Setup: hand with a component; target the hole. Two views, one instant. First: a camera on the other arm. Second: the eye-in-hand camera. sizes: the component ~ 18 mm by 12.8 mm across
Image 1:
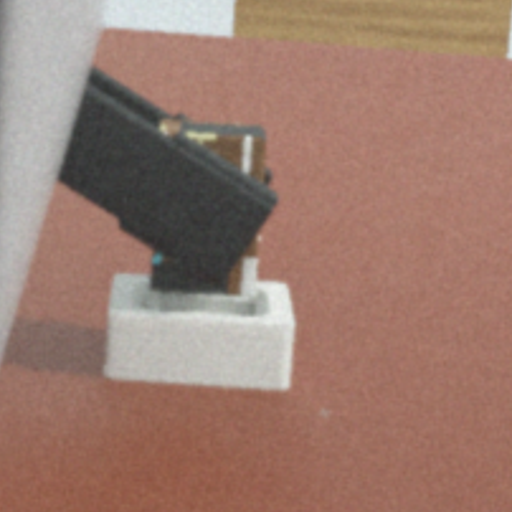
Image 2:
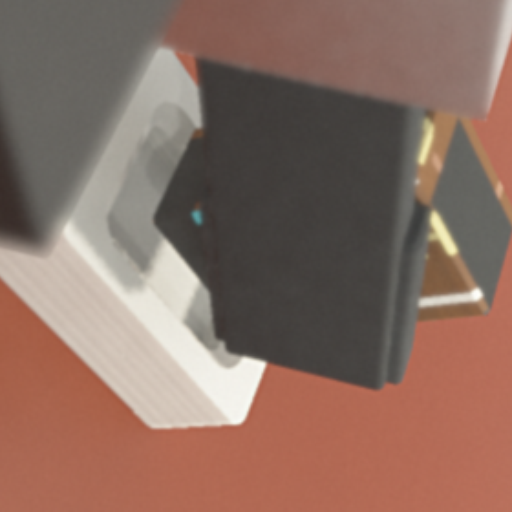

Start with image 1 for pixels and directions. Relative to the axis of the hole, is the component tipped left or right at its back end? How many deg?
0°
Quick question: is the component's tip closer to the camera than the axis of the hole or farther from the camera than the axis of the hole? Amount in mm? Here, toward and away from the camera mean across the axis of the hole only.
0.0 mm
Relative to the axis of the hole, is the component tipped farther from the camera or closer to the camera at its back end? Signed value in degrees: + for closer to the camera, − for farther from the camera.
0
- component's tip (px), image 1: (201, 285)
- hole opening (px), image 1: (200, 298)
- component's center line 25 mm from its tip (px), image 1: (211, 144)
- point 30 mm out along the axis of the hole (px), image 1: (211, 129)
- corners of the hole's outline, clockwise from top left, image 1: (144, 283), (255, 290), (259, 313), (142, 306)
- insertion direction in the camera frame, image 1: [-0.03, 0.96, 0.27]
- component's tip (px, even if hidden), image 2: (220, 237)
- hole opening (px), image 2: (201, 239)
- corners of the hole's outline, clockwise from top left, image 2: (171, 115), (271, 252), (229, 357), (116, 224)
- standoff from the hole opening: 2.4 mm
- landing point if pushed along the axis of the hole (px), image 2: (201, 240)
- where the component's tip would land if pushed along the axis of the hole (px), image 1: (200, 298)
